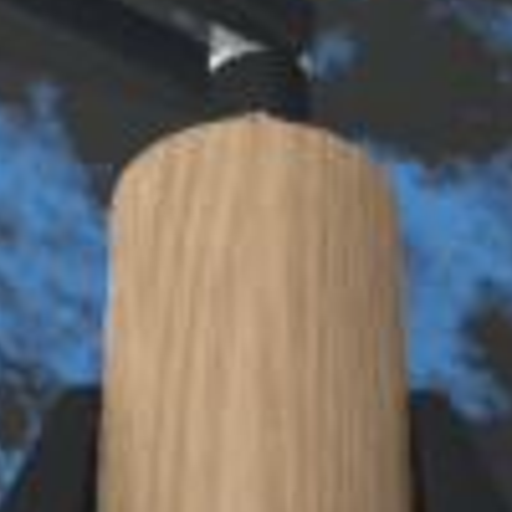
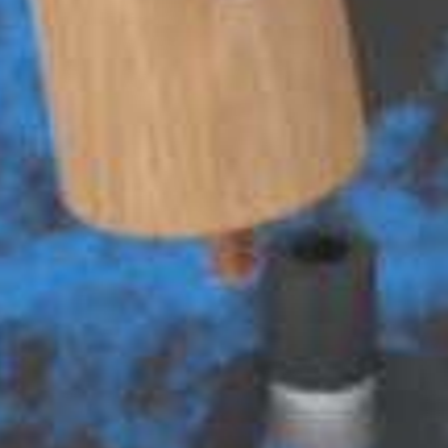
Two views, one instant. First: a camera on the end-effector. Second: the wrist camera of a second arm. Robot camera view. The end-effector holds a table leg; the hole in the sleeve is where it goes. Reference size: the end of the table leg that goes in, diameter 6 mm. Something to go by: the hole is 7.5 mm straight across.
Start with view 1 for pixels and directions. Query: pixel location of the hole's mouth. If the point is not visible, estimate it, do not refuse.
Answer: (259, 174)
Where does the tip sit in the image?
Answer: (254, 127)
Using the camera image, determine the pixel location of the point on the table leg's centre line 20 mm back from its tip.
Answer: (254, 267)
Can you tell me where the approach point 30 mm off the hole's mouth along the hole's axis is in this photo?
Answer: (258, 407)
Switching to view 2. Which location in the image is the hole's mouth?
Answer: (320, 249)
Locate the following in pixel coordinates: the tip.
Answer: (234, 269)
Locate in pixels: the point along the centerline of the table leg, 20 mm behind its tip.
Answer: (205, 99)
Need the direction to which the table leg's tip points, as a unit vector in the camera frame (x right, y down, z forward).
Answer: [0.13, 0.95, 0.30]
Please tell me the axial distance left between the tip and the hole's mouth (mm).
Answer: 1
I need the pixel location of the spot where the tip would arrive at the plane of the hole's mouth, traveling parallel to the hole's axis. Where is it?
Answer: (234, 273)
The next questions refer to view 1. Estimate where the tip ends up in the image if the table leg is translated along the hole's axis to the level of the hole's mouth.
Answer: (254, 124)
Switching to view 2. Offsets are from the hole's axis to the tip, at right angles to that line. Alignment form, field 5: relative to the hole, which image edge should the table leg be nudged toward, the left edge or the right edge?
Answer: Right edge
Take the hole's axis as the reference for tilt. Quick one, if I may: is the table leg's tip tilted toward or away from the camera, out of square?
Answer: Away
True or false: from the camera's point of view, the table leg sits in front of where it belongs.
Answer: True
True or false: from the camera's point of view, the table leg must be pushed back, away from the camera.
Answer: True
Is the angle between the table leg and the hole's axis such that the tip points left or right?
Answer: Right
